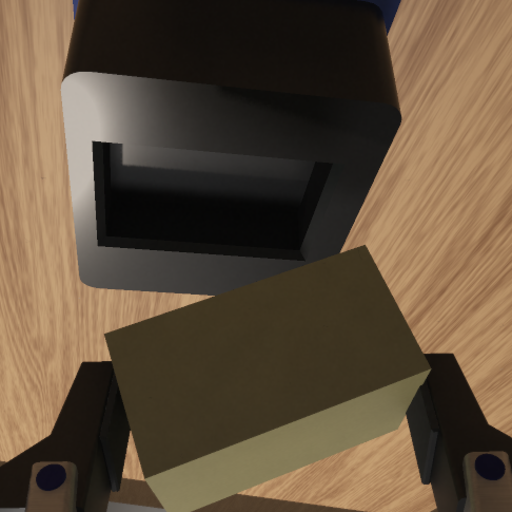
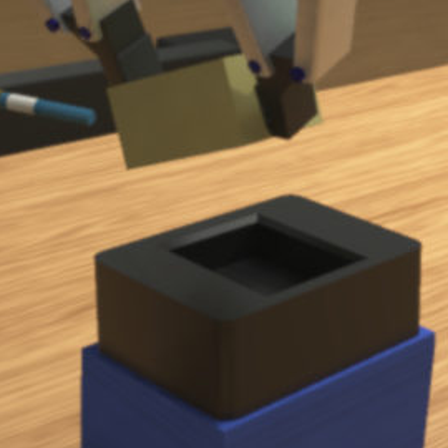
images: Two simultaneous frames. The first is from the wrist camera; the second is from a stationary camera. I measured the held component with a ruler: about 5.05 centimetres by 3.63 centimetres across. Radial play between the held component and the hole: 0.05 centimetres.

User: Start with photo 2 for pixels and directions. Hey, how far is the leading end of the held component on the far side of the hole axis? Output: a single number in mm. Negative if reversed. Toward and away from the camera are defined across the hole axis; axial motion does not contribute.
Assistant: -0.6
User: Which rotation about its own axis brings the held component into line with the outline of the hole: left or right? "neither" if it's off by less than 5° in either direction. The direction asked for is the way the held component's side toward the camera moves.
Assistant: left
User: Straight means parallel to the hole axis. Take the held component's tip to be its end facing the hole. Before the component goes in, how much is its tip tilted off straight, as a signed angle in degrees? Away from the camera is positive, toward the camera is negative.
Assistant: -15°
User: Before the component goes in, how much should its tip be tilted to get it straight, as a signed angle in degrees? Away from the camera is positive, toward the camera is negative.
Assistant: +15°
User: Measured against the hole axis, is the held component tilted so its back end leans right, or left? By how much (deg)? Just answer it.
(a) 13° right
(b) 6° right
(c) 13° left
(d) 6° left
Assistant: c
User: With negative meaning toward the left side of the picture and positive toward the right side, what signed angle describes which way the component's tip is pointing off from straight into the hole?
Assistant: +13°
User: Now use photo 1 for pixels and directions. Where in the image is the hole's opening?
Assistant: [211, 208]
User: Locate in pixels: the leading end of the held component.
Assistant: [242, 328]
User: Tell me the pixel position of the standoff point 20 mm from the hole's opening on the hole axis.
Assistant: [209, 280]
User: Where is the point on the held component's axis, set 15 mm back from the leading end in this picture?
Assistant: [268, 395]
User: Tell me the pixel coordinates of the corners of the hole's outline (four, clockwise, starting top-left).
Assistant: [101, 147], [334, 169], [300, 256], [105, 242]
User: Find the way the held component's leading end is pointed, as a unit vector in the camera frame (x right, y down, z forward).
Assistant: [-0.35, -0.79, 0.50]
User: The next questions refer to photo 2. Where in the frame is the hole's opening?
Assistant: [261, 251]
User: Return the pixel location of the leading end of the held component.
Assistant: [226, 146]
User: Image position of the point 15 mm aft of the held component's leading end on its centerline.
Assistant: [214, 100]
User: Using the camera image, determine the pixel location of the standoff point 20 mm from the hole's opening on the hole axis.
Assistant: [261, 193]
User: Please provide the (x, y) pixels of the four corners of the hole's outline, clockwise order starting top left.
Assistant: [164, 245], [256, 216], [359, 258], [267, 292]
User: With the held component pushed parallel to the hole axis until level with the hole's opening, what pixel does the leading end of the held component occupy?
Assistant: [227, 253]
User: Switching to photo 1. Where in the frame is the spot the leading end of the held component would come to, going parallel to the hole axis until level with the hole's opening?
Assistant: [242, 188]
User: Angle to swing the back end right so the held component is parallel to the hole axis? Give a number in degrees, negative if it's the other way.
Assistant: -20
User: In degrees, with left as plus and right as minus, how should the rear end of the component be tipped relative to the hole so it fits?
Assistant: +20°
